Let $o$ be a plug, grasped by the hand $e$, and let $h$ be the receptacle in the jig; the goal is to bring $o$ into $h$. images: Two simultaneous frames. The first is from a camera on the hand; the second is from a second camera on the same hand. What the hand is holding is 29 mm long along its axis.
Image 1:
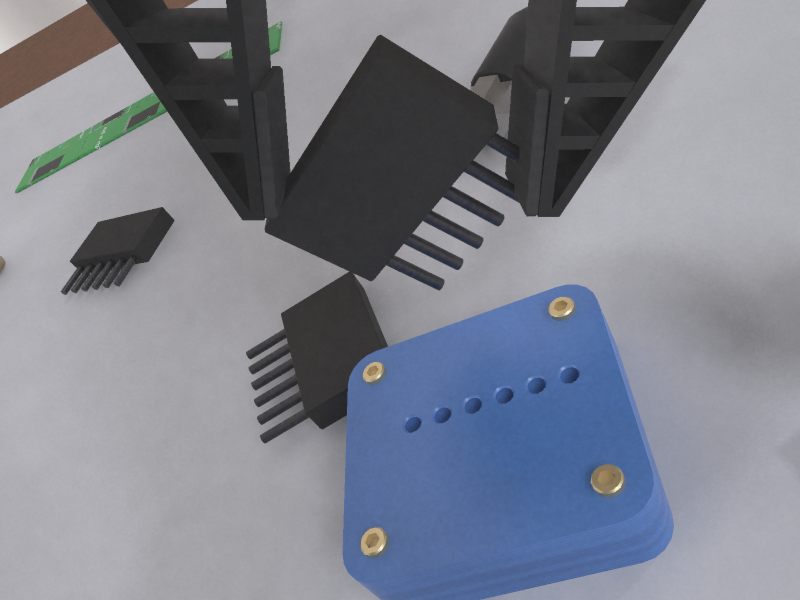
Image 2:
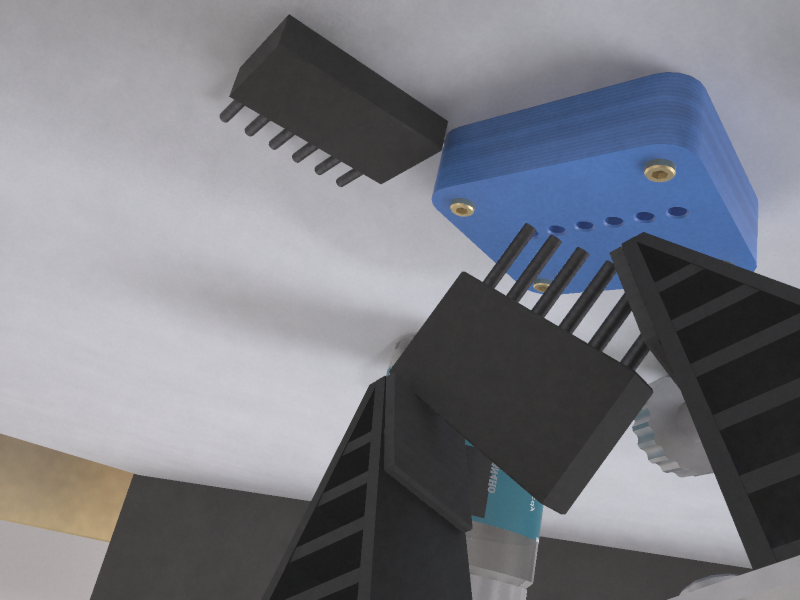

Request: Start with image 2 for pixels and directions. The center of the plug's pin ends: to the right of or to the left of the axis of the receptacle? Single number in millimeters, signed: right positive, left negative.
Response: 0
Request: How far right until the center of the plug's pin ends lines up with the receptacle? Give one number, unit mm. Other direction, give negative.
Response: 0
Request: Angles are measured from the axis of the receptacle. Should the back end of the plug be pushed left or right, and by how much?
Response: Right, 28°
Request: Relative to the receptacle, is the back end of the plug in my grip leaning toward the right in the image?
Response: No
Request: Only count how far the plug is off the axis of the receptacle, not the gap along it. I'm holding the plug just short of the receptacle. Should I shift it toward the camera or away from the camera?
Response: I should shift it away from the camera.
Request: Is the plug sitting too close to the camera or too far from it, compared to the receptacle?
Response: Too close
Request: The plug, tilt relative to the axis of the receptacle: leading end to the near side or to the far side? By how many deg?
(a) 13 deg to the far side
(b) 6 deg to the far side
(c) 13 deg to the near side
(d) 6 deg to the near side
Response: c
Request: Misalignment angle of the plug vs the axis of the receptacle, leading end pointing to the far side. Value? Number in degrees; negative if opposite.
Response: -13
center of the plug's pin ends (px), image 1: [489, 231]
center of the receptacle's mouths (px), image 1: [487, 399]
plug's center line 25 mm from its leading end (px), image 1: [345, 154]
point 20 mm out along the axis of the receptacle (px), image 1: [432, 318]
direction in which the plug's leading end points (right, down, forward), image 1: [0.84, 0.39, 0.38]
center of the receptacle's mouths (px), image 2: [598, 224]
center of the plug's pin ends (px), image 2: [597, 257]
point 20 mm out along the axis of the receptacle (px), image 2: [585, 336]
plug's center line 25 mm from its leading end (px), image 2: [486, 410]
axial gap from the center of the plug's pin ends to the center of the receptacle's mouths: 16 mm
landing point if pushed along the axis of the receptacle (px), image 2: [609, 155]
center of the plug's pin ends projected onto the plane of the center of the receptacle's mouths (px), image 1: [525, 300]
